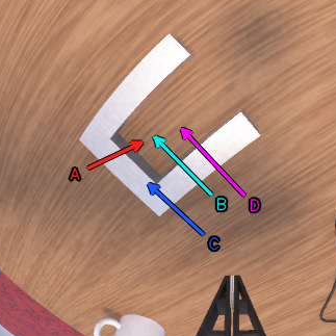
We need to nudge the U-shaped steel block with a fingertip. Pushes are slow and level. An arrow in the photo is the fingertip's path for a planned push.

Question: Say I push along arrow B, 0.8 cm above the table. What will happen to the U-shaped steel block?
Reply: It slides along with almost no turn.
